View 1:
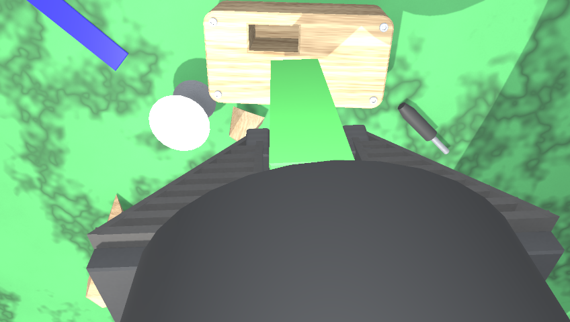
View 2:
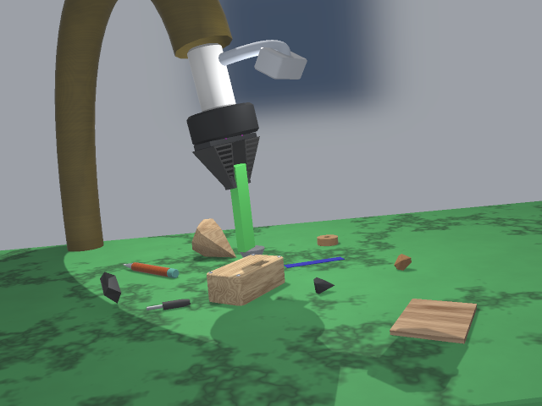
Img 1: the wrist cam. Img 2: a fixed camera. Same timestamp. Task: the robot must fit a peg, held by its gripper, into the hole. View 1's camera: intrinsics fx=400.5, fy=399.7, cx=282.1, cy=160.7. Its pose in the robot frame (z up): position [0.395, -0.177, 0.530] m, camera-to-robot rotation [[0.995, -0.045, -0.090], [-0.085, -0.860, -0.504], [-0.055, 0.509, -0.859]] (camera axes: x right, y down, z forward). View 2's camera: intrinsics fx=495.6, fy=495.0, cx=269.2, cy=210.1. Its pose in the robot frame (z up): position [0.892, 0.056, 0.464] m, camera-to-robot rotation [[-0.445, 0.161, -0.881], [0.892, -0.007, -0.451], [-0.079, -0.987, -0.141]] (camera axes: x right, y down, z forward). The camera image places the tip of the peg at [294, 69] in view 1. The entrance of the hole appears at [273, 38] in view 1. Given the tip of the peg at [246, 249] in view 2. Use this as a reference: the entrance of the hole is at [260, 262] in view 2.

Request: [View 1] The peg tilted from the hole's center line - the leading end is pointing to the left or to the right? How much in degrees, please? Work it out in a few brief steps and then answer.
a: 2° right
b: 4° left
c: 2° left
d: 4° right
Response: Leading end at [294, 69]
50 mm back along its center line: [300, 107]
If it were straight, that would be at [290, 109]
The difference has a component of 9.2 px to the right
At about 2.56 px/mm, that's 9.2 / 2.56 = 3.6 mm
Its back end leans asin(3.6 / 50) = 4° that way, so its leading end points to the left
So: b
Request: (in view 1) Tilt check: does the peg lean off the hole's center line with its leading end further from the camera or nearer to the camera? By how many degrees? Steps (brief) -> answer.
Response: If it were straight, the peg would be seen about 18° from end-on
It's seen about 17° from end-on
Its back end leans 18 - 17 = 1° nearer to the camera, so its leading end points further from the camera
So: Further, 1°
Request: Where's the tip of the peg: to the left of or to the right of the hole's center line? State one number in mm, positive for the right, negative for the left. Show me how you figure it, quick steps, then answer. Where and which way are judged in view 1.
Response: Leading end at [294, 69], hole at [273, 38]
Gap along the axis ≈ 19.1 mm
Pushed straight in, it lands at [295, 58]
Its miss has a component of 25.2 px to the right
Scale that way ≈ 1.88 px/mm
Offset = 25.2 / 1.88 = 13.4 mm
So: +13.4
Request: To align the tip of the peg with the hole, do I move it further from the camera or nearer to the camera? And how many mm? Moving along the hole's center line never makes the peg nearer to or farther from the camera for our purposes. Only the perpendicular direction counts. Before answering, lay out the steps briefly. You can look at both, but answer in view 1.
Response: View 1: leading end at [294, 69], hole at [273, 38]
View 2: leading end at [246, 249], hole at [260, 262]
Let g be the gap along the axis, d the offset away from view 1's camera, and s the offset to the right in view 1
s ≈ 13.4 mm
In view 1 it looks 10.8 mm out along the axis: 0.25 g + 0.96 d - 0.12 s = 10.8
In view 2 it looks 17.5 mm out along the axis: 0.97 g + 0.17 d - 0.17 s = 17.5
Solving: g = 19.0 mm, d = 8.0 mm
So: Nearer, 8.0 mm
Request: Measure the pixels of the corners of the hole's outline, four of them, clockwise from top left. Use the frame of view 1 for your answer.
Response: [248, 24], [299, 26], [297, 52], [248, 51]
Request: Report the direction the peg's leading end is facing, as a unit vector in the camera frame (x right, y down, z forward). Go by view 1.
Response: [-0.02, -0.49, 0.87]
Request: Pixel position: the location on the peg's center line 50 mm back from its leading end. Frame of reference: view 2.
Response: [241, 209]
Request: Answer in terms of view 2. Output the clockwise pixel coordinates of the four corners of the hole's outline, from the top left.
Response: [249, 265], [261, 259], [270, 260], [259, 265]
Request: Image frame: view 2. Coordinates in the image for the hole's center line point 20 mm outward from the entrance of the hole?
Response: [259, 246]
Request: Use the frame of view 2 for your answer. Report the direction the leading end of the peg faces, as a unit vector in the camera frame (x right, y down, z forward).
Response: [0.10, 0.97, 0.21]
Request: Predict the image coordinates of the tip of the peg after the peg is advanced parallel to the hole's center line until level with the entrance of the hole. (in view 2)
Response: [248, 264]
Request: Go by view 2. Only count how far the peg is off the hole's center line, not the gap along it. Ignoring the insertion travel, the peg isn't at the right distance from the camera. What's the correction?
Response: Move it farther from the camera.
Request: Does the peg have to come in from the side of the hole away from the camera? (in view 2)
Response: No
